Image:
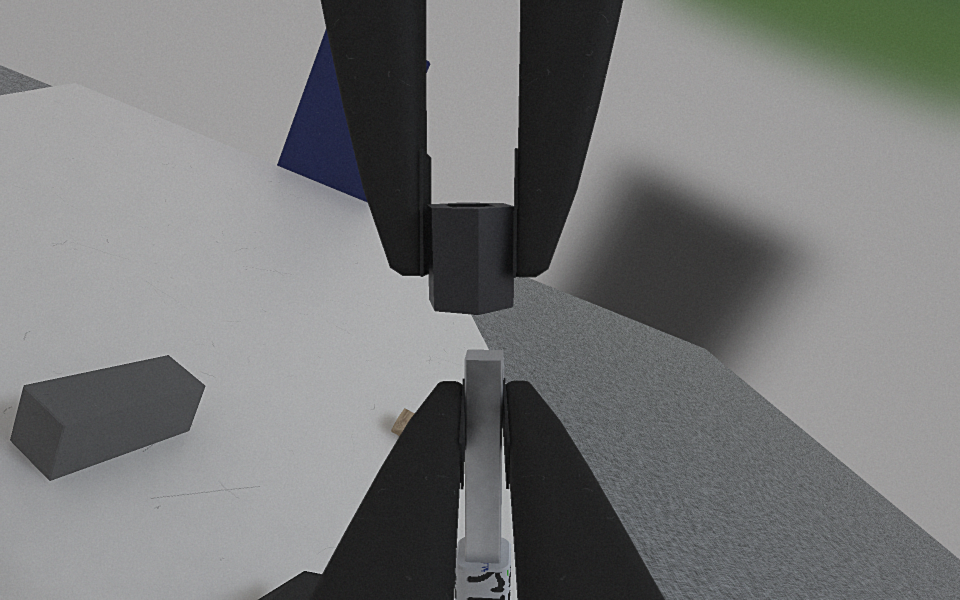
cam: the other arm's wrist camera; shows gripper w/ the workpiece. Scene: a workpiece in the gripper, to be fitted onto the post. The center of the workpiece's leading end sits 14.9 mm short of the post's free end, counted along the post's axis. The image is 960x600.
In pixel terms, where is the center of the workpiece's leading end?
[470, 304]

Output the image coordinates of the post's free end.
[484, 354]

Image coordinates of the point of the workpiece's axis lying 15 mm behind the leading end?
[469, 239]

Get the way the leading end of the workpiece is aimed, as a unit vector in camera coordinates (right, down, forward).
[0.00, 0.97, 0.24]

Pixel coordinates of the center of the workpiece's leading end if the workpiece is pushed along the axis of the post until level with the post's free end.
[470, 365]

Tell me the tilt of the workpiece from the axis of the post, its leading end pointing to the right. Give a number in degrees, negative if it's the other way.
0

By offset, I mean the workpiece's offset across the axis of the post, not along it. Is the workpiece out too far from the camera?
No

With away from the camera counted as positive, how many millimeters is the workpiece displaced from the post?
-8.9 mm

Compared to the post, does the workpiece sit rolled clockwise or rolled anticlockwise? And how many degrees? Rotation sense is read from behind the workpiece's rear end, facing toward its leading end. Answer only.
14 degrees anticlockwise

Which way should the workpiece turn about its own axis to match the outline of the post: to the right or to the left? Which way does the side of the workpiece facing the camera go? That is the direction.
Left

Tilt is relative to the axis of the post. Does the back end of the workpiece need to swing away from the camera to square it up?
Yes

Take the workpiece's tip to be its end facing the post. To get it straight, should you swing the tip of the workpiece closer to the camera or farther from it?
closer

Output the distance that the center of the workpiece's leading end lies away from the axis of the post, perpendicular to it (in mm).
9.6
